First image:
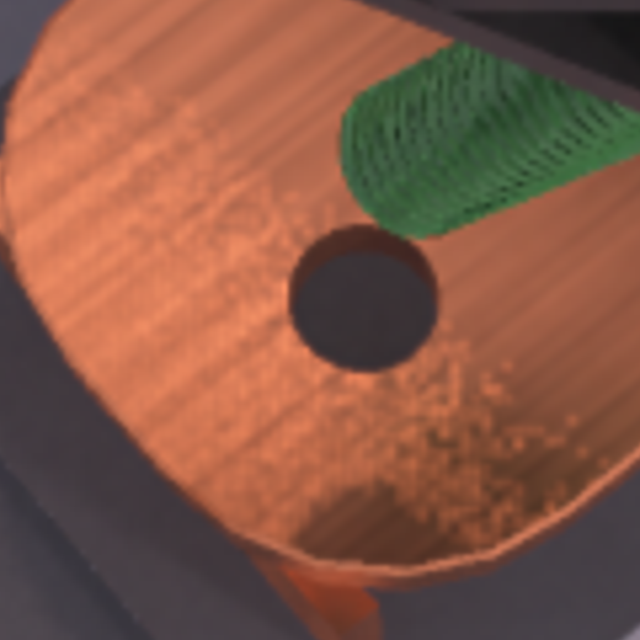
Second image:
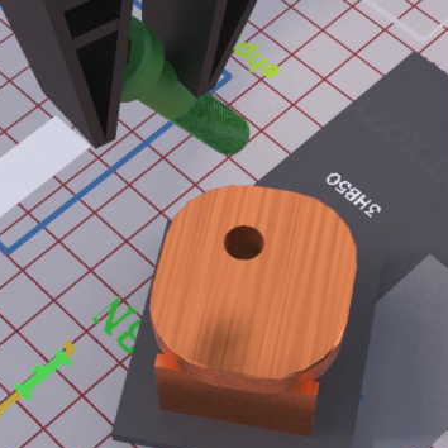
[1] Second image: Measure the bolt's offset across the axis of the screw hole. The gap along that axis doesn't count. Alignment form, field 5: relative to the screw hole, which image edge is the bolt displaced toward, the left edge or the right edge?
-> Left edge
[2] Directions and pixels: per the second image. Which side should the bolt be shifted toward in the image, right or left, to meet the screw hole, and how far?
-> Right, 2.9 mm
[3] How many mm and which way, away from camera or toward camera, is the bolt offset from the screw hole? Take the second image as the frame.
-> 0.7 mm toward the camera.
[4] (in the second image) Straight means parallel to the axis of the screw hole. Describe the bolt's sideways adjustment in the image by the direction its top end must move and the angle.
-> Right, 21°
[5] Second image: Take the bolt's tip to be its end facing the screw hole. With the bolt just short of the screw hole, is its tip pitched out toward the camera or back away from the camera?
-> Back away from the camera
